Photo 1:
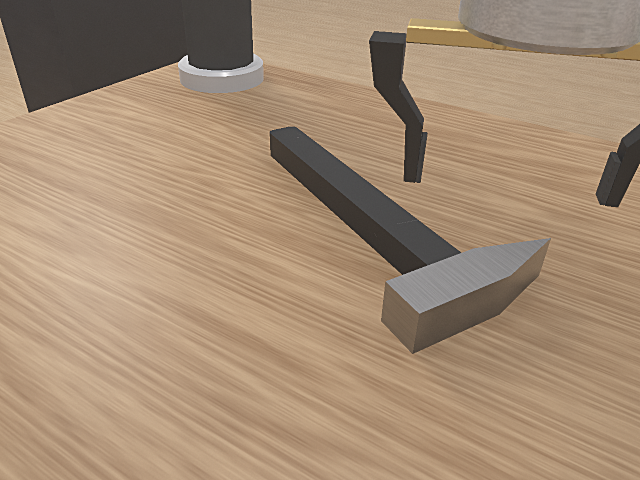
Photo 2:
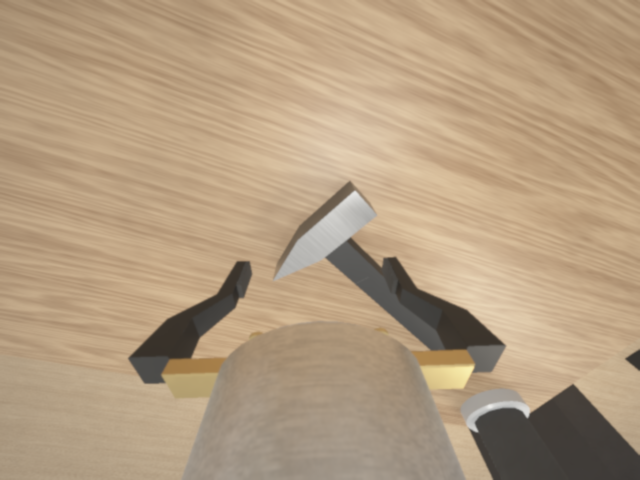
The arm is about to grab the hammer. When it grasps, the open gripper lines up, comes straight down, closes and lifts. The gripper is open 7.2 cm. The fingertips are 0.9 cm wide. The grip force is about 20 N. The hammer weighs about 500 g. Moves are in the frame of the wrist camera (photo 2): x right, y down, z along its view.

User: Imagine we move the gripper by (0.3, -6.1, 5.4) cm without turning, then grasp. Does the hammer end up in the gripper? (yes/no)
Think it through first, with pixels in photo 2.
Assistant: Open fingertips: (275, 180) and (368, 178)
Their height above the table: 0.6 cm
Way in: clear.
The fingers overlap it by 2.0 cm from their tips.
They only catch its edge, so the first finger pushes it aside.
Answer: no

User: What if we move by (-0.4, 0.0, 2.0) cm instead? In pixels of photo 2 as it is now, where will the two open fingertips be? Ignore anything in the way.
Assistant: (253, 263) and (367, 260)

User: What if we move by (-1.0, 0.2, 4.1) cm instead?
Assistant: (253, 264) and (353, 261)

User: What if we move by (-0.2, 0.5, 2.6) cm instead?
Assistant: (259, 270) and (368, 267)

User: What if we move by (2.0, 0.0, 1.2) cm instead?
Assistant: (289, 265) and (409, 261)

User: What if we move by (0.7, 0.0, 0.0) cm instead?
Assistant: (264, 267) and (394, 263)

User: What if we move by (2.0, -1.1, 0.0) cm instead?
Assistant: (287, 246) and (418, 243)

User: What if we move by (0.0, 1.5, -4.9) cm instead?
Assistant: (211, 328) and (418, 321)

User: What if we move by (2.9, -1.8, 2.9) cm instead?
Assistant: (307, 235) and (413, 233)
